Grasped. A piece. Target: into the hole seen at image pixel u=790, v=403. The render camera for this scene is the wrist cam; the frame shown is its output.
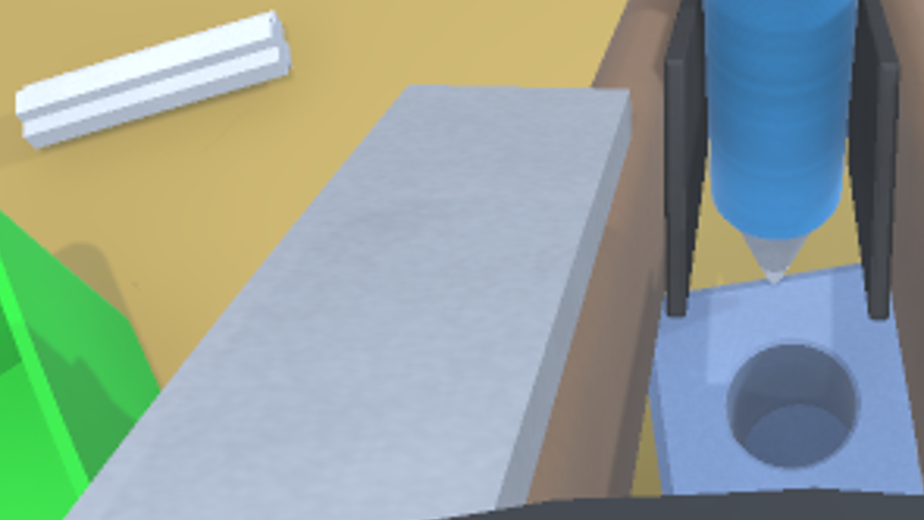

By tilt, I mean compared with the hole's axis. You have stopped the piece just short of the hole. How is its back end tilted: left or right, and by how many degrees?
Right, 5.0°
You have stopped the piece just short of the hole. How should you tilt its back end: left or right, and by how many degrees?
Left, 5.0°
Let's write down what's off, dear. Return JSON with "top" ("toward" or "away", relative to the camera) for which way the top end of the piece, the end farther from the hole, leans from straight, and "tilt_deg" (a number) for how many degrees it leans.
{"top": "away", "tilt_deg": 9.3}
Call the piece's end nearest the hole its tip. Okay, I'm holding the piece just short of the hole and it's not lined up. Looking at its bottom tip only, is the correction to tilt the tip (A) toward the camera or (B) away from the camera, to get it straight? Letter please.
B
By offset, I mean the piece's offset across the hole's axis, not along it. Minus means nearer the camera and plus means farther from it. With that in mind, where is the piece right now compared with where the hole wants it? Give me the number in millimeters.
+17 mm
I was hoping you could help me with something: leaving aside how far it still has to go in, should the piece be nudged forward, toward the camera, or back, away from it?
forward
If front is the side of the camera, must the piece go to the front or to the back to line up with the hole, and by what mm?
To the front, 17 mm.
